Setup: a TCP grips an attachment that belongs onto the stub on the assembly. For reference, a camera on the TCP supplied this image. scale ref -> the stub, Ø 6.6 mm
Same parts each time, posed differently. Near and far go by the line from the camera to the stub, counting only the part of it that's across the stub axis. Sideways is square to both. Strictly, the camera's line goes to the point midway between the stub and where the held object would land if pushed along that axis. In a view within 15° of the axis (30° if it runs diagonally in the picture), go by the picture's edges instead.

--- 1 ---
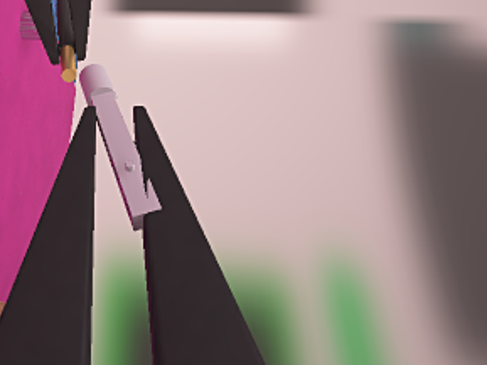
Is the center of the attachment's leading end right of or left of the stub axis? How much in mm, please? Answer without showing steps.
9.9 mm right

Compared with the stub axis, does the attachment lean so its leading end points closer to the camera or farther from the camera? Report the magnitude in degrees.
7° closer

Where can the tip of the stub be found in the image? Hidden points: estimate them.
(69, 75)

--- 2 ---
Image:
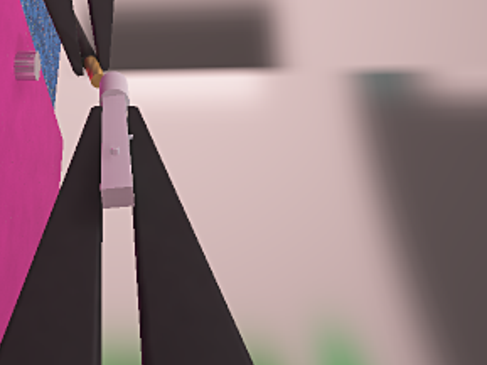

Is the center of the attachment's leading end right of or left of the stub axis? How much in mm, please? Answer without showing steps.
5.2 mm right

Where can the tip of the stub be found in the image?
(98, 80)

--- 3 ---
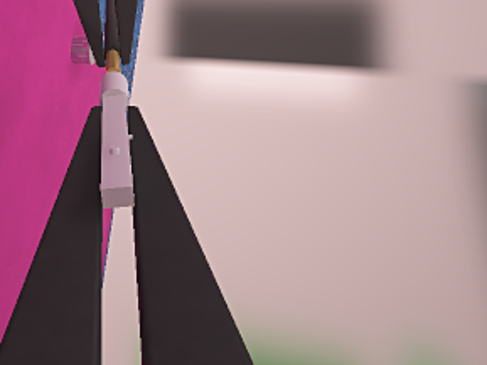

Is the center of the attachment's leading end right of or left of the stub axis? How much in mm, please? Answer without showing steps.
0.0 mm

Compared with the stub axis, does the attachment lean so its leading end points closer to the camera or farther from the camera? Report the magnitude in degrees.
0°

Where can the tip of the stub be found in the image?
(113, 74)

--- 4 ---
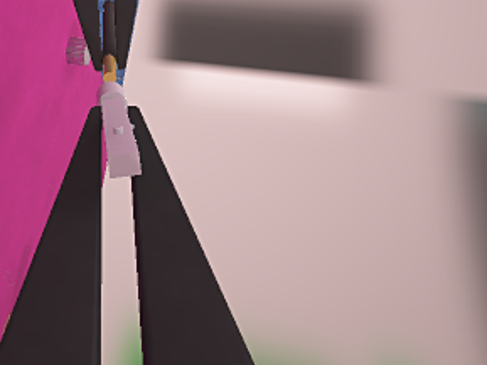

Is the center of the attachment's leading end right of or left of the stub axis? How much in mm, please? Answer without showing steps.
0.1 mm right

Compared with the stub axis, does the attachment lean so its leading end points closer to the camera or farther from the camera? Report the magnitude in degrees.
12° farther

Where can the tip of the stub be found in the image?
(109, 78)

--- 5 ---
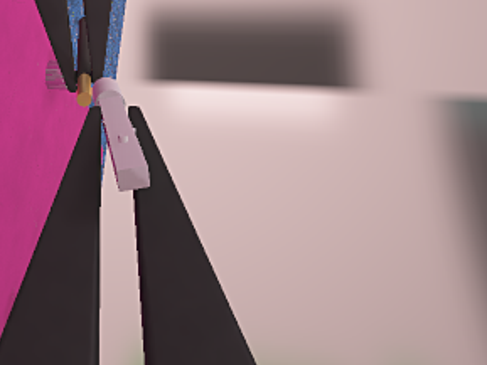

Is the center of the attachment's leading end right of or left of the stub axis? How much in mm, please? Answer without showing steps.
9.4 mm right

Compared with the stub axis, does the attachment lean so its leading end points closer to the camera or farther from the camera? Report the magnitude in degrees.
4° farther

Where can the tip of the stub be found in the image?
(84, 99)

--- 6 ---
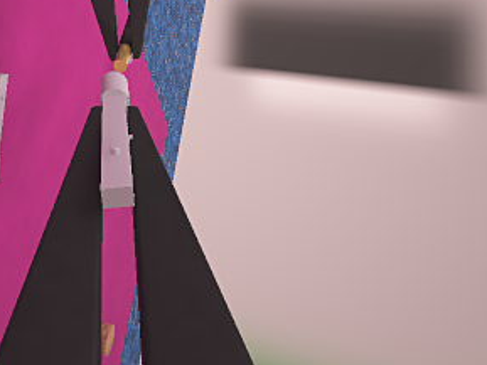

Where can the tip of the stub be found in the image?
(120, 65)

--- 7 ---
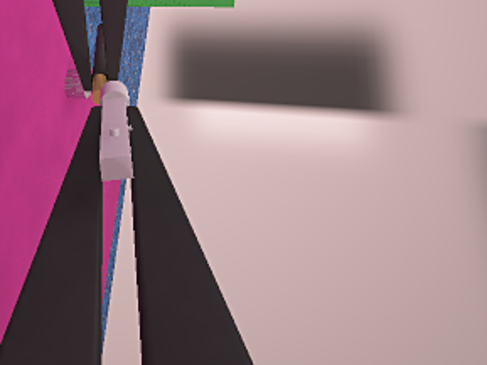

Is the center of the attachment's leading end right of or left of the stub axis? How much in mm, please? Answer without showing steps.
6.6 mm right

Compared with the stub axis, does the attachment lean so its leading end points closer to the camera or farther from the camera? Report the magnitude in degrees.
5° farther

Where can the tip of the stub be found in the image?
(99, 97)
